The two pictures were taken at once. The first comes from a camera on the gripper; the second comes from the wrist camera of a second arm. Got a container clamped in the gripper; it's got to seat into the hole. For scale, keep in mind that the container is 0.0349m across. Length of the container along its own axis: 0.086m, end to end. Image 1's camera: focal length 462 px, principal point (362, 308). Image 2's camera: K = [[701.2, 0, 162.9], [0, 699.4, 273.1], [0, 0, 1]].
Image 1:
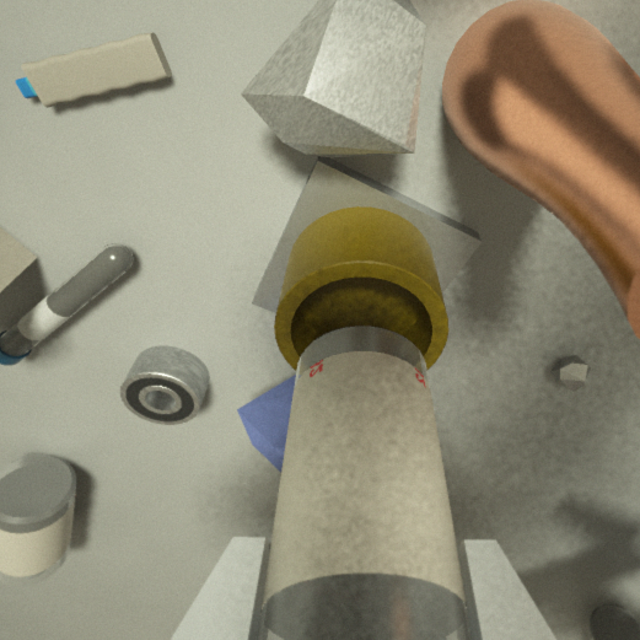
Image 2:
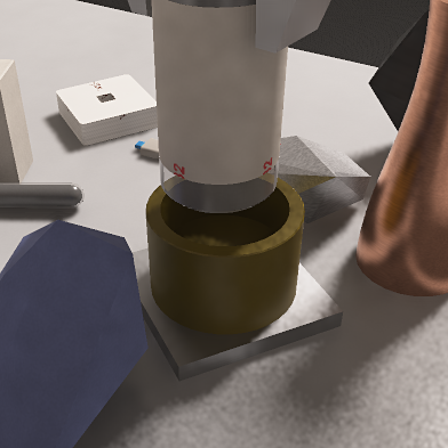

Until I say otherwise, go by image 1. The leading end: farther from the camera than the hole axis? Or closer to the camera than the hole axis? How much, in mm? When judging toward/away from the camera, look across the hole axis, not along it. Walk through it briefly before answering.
Image 1: leading end at (361, 370), hole at (361, 335)
Image 2: leading end at (218, 183), hole at (224, 206)
Let g be the gap along the axis, d the offset away from image 1's camera, and s the offset to the right in image 1
s ≈ 0.0 mm
In image 1 it looks 9.5 mm out along the axis: 0.66 g + 0.76 d = 9.5
In image 2 it looks 7.0 mm out along the axis: 0.82 g - 0.46 d - 0.34 s = 7.0
Solving: g = 10.5 mm, d = 3.4 mm
So: Farther, 3.4 mm
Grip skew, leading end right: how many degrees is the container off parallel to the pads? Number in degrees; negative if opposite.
0
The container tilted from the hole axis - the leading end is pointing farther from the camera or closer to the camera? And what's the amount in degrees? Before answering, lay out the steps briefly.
If it were straight, the container would be seen about 45° from end-on
It's seen about 45° from end-on
Its tail end leans 45 - 45 = 0°
So: 0°
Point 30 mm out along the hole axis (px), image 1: (361, 419)
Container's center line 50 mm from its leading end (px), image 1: (363, 562)
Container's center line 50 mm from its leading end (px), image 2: (220, 18)
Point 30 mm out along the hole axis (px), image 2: (226, 120)
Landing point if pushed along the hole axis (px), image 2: (218, 211)
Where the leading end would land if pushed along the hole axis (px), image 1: (361, 344)
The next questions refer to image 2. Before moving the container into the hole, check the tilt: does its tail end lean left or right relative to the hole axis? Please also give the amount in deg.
0°
